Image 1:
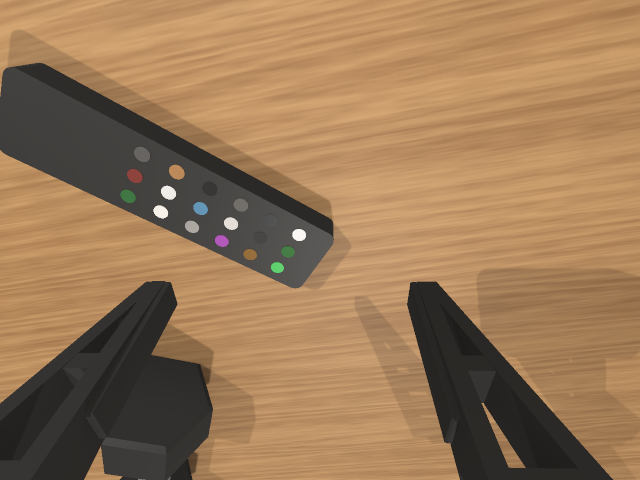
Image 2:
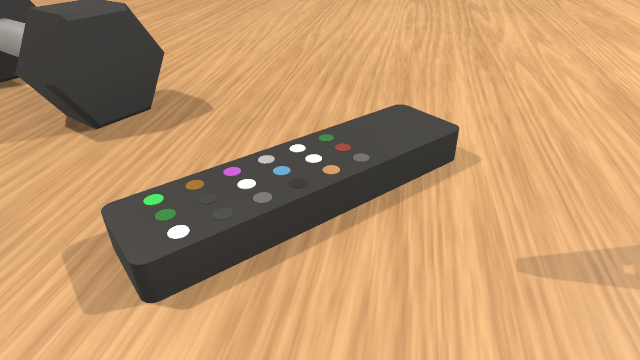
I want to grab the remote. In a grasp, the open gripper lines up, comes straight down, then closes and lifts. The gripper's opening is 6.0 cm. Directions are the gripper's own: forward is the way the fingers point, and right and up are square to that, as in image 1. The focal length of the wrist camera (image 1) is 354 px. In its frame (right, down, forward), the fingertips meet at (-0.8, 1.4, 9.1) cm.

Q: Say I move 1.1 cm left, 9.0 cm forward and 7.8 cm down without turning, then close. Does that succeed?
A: No.
